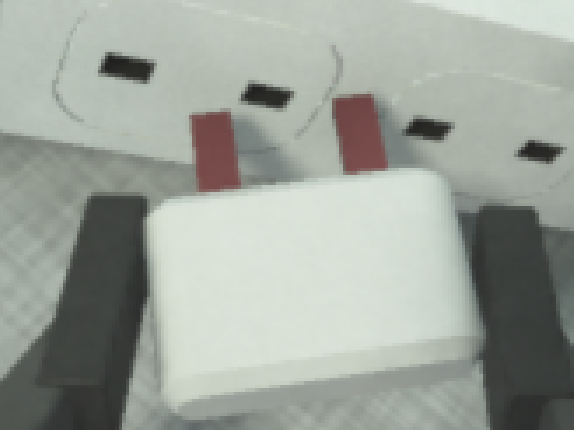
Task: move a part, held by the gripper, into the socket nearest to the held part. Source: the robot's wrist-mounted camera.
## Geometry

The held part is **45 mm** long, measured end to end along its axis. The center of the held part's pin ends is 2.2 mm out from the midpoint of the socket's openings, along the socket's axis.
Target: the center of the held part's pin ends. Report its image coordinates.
(281, 108)

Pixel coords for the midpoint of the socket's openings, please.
(199, 82)

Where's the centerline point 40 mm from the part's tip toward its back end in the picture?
(322, 352)

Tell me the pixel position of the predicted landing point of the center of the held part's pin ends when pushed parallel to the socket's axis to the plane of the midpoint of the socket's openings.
(281, 97)

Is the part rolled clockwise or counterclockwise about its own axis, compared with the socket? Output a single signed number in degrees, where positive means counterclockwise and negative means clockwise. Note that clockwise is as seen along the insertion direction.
22.8

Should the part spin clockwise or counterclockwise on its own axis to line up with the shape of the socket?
Clockwise

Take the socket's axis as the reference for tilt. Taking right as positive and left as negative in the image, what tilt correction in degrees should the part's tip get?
4.7°

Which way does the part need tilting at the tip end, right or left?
Right

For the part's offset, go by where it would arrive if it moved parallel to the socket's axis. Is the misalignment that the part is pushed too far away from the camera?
Yes

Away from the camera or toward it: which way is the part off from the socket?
away

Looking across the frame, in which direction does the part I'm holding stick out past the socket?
To the right.

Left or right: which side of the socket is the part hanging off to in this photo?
right

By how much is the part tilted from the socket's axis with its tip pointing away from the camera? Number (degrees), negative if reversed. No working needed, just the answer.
-5.0

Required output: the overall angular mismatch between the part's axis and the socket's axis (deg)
6.8°
